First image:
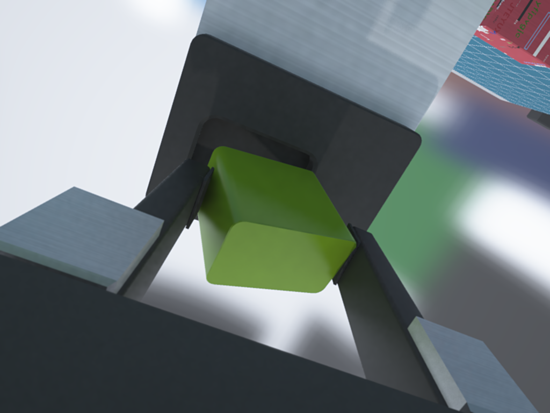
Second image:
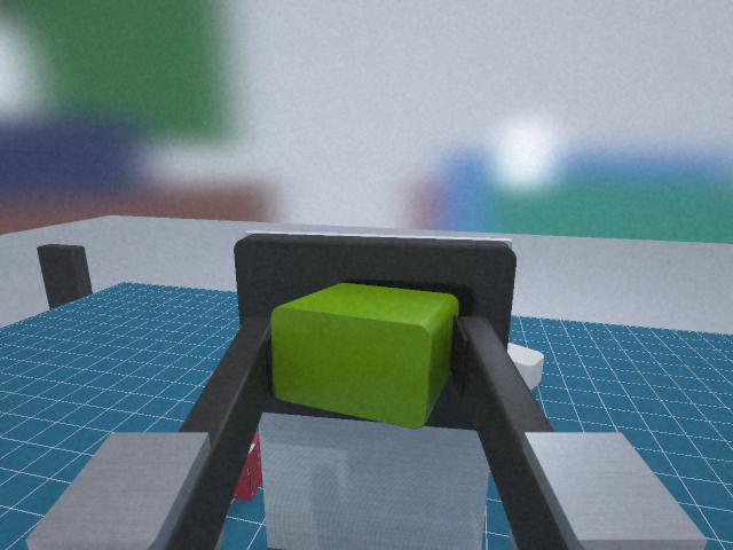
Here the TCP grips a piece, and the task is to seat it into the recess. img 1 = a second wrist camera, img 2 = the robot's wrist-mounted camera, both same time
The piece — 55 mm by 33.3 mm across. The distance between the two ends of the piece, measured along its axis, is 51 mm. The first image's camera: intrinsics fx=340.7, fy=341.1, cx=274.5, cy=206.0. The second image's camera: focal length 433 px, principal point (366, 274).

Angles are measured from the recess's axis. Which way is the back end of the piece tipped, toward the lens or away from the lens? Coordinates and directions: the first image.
Away from the lens
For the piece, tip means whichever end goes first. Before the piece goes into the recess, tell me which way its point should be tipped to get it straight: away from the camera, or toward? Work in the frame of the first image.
Away
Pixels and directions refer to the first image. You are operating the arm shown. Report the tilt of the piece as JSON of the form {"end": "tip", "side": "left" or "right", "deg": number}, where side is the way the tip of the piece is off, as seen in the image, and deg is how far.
{"end": "tip", "side": "left", "deg": 8.5}
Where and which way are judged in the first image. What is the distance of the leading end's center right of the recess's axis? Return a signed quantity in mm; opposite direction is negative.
+2.5
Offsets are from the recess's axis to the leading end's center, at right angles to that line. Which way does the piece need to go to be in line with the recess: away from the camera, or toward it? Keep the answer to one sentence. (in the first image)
It needs to go toward the camera.
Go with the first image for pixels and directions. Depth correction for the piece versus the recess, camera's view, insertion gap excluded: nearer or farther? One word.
nearer
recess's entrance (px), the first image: (250, 171)
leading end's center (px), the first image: (256, 186)
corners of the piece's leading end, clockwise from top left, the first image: (216, 143), (317, 172), (288, 220), (193, 201)
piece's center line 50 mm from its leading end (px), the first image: (283, 260)
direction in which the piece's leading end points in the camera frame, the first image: [-0.25, -0.62, 0.74]
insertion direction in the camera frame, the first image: [-0.09, -0.46, 0.88]
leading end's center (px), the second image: (392, 326)
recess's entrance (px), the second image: (403, 326)
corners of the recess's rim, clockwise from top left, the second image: (337, 282), (475, 288), (469, 369), (338, 360)
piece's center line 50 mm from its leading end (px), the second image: (345, 364)
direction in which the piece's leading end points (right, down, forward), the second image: [0.36, -0.14, 0.92]
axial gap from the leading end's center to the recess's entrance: 8.0 mm
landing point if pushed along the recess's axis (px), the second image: (393, 319)
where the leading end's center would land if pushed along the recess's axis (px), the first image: (256, 180)
